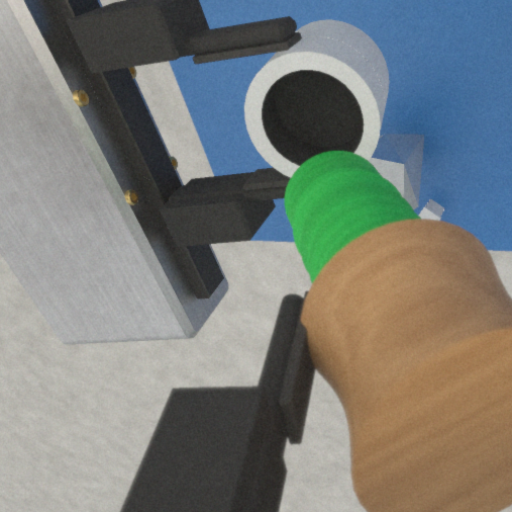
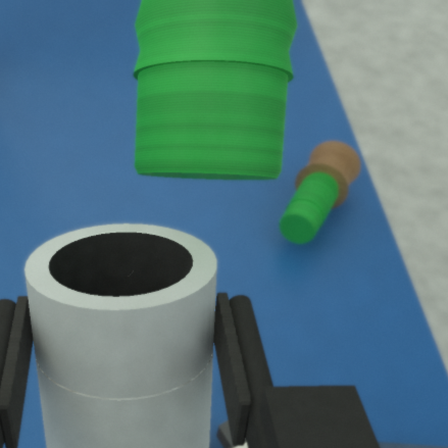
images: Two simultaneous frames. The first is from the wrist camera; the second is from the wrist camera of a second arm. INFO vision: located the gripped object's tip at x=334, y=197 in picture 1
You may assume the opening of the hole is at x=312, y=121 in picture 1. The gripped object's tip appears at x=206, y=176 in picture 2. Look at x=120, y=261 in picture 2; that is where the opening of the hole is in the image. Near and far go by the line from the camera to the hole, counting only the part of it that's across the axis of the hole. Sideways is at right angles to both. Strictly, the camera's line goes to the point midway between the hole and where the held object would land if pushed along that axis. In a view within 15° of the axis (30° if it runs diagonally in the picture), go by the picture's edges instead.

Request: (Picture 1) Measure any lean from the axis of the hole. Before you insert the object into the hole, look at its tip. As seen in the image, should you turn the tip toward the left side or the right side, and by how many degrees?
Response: The right side, 19 degrees
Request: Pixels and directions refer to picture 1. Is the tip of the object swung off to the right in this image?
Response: No.
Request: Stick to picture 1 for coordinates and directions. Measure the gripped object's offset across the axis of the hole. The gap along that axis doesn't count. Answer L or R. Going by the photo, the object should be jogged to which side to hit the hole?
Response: L
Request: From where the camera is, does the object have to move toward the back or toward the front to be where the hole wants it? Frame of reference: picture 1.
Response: front
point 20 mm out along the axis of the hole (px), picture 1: x=301, y=145
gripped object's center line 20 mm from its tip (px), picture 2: x=212, y=74
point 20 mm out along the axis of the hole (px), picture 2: x=117, y=169
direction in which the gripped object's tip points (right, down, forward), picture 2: [-0.04, 0.99, 0.14]
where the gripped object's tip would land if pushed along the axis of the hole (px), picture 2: x=204, y=250
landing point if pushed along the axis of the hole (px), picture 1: x=341, y=174
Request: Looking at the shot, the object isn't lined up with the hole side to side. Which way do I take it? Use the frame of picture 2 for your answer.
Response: Left
